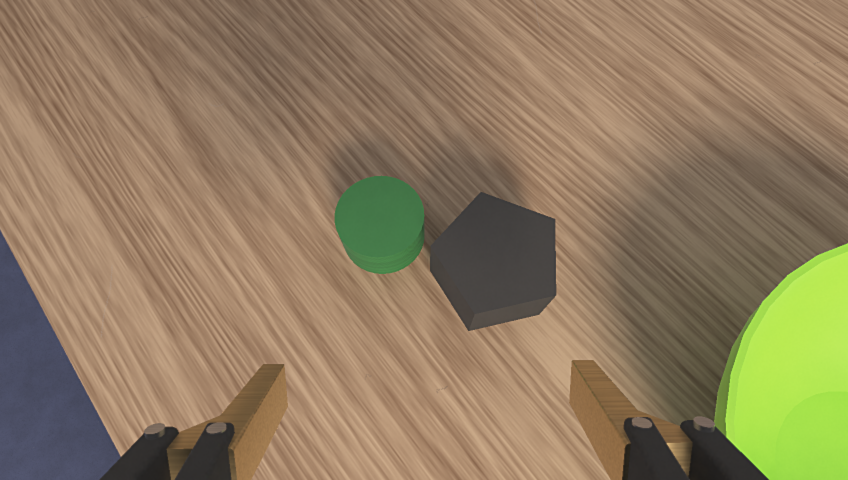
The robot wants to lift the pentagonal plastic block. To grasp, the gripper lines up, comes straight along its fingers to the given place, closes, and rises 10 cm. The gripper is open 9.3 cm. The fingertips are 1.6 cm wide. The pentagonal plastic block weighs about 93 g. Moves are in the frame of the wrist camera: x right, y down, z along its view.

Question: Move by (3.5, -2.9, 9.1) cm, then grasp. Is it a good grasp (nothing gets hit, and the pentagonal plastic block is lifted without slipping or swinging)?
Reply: Yes.

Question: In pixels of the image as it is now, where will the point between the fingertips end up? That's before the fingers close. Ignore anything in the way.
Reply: (494, 274)

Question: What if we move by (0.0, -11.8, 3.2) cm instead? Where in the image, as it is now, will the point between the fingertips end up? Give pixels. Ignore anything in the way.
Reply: (427, 59)

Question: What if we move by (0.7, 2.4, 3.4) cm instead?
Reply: (445, 419)
